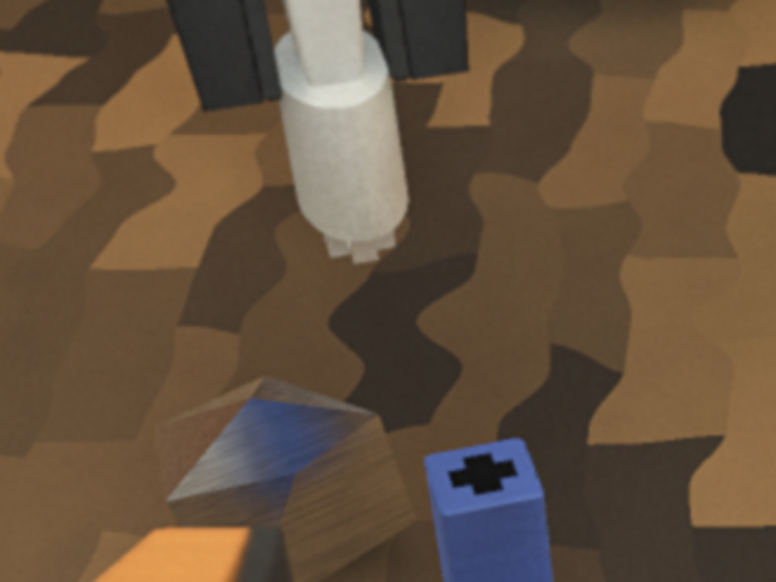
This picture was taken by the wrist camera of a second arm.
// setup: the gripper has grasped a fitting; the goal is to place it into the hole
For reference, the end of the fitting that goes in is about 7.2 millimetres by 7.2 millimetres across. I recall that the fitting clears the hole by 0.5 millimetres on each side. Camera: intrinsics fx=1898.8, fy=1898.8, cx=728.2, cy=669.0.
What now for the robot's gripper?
Shift the fitting 9.9 mm to the right and 3.1 mm further from the camera. Then push it straight in.
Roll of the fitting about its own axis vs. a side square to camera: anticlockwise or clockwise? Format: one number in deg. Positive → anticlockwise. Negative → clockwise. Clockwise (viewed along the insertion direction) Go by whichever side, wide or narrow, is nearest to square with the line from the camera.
4
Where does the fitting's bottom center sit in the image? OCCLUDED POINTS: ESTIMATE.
[361, 246]
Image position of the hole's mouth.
[482, 473]
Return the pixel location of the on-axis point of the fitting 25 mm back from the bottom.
[323, 25]
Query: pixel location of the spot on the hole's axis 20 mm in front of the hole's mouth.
[464, 335]
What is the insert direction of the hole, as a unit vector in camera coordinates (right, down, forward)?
[0.02, 0.73, 0.68]
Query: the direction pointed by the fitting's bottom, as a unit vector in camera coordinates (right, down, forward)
[0.02, 0.73, 0.68]
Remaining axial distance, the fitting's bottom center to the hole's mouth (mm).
34.8 mm
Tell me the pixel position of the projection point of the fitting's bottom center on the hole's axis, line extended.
[448, 221]
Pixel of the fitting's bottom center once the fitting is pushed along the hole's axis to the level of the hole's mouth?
[404, 499]
